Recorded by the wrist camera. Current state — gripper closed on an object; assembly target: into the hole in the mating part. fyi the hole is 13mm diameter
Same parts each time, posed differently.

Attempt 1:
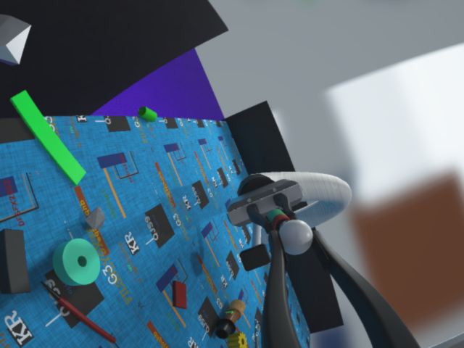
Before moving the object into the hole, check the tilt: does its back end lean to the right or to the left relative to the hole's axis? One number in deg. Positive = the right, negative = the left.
0

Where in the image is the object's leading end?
(287, 227)

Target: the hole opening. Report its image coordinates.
(283, 227)

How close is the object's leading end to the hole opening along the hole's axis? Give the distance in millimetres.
Unclear from this far: roughly 1 to 22 mm. A closer look would help.

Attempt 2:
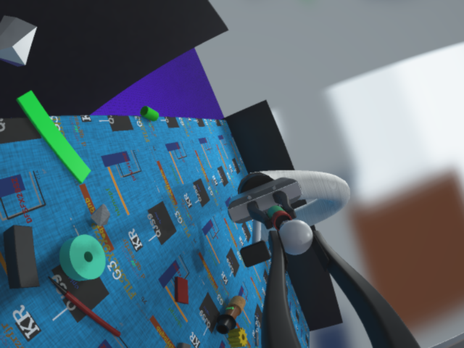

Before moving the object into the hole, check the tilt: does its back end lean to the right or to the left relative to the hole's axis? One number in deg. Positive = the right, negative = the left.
0

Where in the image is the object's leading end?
(287, 227)

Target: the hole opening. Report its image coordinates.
(283, 222)

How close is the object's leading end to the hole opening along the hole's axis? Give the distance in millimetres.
Unclear from this far: roughly 10 to 31 mm. A closer look would help.

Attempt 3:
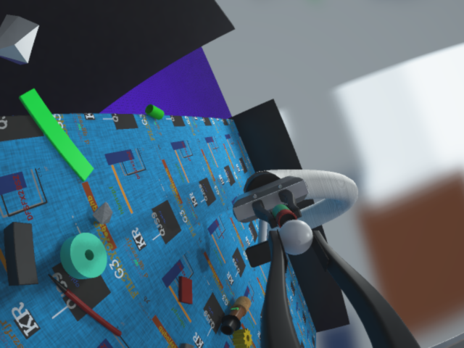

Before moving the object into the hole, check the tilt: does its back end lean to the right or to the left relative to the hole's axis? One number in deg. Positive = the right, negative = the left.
-2

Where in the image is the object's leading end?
(289, 227)

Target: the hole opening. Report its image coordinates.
(287, 221)

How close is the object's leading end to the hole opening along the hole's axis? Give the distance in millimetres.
Unclear from this far: roughly 4 to 25 mm. A closer look would help.

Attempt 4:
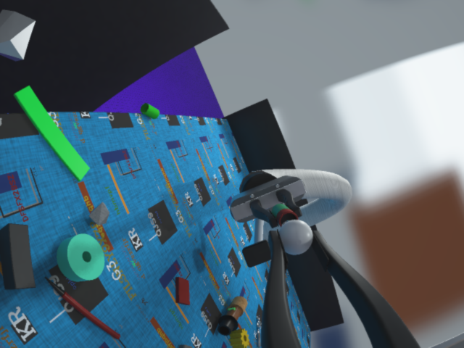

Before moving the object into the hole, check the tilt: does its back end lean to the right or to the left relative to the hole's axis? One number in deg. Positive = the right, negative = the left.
-2

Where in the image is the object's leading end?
(288, 227)

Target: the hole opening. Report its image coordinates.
(288, 221)

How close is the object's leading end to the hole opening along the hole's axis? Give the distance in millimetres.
Unclear from this far: roughly 4 to 24 mm. A closer look would help.

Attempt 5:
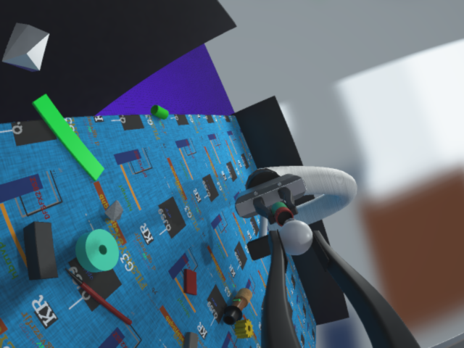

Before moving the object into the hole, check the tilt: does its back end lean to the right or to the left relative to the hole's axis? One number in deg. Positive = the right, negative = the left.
-4

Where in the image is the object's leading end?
(291, 225)

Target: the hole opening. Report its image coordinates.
(284, 218)

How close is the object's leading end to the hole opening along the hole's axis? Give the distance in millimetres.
Unclear from this far: roughly 23 to 46 mm. A closer look would help.
